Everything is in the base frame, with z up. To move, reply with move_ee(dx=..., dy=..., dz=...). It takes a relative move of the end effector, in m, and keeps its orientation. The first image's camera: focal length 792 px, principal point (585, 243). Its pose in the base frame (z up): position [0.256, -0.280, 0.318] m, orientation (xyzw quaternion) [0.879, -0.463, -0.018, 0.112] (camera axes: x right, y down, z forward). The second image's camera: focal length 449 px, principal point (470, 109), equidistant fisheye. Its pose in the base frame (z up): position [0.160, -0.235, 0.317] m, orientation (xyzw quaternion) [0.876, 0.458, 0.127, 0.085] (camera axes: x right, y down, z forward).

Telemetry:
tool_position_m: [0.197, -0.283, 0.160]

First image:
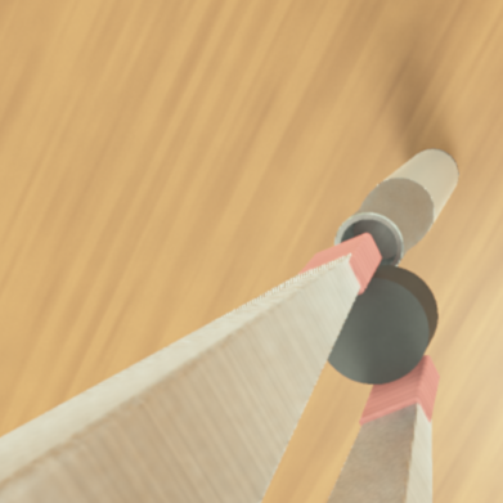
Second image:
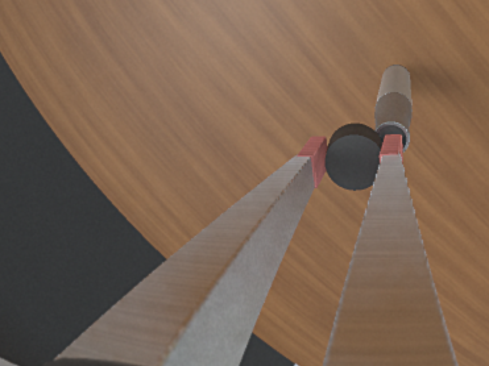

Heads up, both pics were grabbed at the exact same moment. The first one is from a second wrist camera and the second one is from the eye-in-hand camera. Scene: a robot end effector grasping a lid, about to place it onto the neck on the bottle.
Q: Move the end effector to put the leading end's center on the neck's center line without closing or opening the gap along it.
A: move_ee(dx=0.007, dy=0.011, dz=0.000)
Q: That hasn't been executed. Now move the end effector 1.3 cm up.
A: move_ee(dx=0.000, dy=0.000, dz=0.013)
